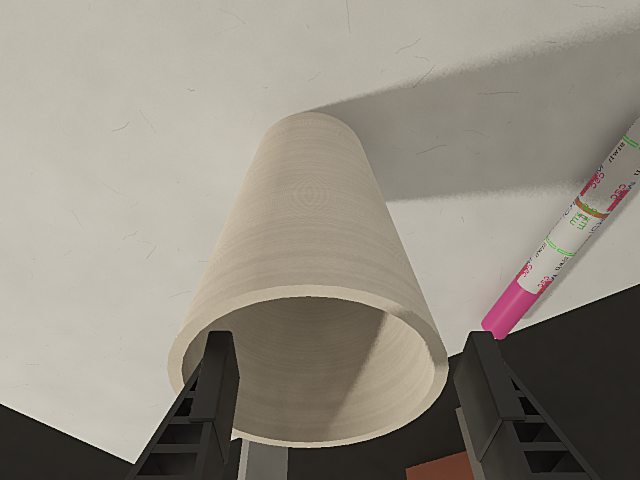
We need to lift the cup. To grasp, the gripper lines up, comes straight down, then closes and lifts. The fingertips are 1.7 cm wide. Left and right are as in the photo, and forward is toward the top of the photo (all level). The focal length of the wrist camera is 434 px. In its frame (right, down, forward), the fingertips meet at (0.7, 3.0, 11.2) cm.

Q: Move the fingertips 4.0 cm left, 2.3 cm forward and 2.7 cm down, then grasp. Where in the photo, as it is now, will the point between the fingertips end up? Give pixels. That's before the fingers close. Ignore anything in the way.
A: (199, 223)

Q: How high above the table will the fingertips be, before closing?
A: 8.4 cm

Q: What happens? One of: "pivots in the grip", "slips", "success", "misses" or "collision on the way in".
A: collision on the way in

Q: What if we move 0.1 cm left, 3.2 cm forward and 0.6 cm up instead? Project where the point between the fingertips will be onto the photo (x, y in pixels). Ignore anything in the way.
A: (350, 284)

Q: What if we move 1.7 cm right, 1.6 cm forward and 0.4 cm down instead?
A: (419, 300)

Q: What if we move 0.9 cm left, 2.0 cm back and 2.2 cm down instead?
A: (315, 335)

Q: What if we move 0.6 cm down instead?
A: (347, 337)

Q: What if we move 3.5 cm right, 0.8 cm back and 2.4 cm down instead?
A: (454, 306)

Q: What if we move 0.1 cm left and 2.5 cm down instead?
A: (341, 286)
